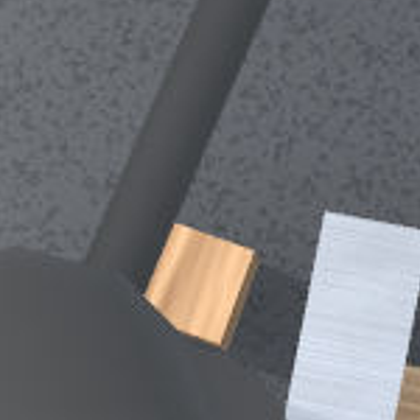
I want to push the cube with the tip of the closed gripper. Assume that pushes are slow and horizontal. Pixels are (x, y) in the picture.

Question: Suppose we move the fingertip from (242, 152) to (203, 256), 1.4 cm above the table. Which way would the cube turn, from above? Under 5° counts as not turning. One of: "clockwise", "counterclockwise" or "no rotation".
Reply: no rotation

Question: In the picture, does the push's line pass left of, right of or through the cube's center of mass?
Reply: Through it

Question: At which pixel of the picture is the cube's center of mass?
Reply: (194, 285)

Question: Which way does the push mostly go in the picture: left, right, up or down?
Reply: down
